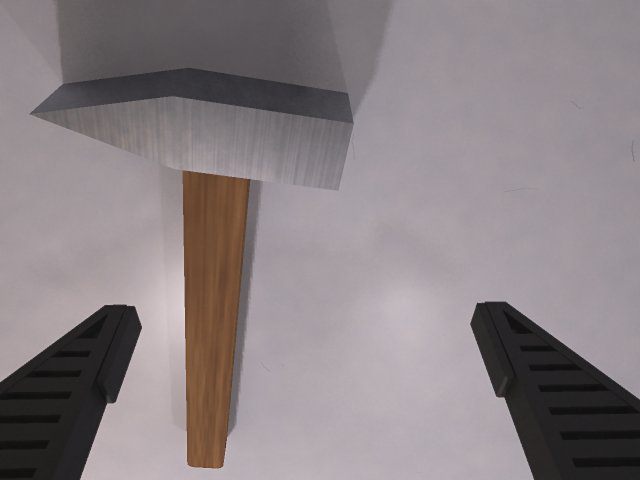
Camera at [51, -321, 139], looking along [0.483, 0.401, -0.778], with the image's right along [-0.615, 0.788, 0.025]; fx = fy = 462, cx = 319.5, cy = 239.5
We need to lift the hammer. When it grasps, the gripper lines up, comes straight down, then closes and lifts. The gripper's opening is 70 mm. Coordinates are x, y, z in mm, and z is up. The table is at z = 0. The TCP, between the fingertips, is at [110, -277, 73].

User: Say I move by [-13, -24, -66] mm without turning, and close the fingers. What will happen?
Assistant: A finger hits the hammer on the way in.
